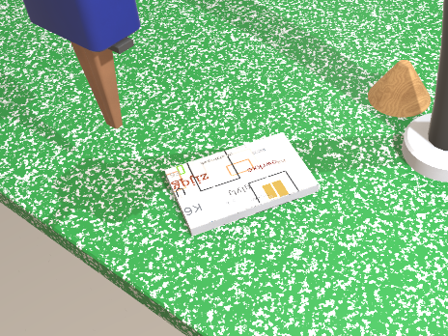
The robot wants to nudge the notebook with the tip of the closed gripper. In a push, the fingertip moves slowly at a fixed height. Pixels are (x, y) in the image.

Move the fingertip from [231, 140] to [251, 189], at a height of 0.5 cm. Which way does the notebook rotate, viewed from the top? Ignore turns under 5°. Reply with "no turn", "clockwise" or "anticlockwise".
clockwise
